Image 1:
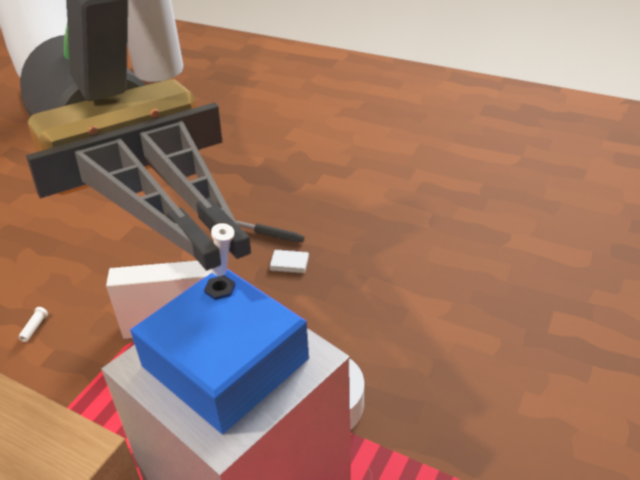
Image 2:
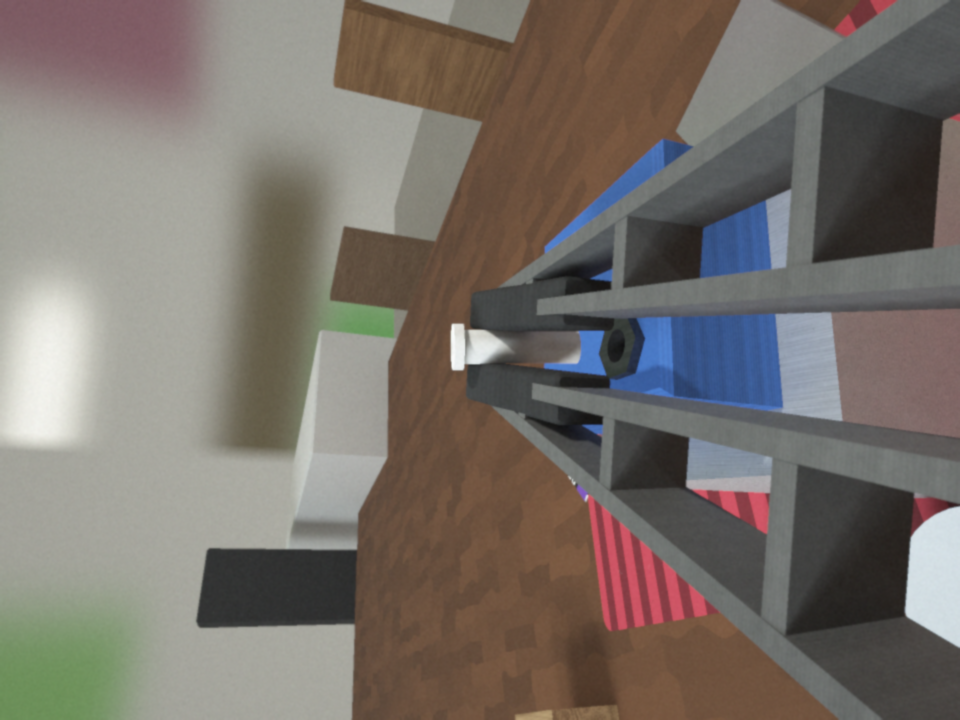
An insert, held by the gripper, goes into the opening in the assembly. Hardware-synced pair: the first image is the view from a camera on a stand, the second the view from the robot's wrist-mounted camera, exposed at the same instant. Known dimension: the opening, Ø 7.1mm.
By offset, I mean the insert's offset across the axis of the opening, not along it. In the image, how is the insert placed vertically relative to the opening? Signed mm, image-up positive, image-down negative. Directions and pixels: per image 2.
-1.2 mm
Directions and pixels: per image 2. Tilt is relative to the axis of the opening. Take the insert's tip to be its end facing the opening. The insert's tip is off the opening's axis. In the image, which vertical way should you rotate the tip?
Down
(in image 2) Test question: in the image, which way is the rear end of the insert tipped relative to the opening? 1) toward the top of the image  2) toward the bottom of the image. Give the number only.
2
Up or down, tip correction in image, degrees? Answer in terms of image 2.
Down 7°
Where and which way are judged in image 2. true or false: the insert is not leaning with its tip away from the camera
true
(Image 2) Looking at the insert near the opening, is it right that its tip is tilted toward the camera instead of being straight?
Yes
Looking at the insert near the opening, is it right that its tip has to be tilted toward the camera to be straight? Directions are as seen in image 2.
No
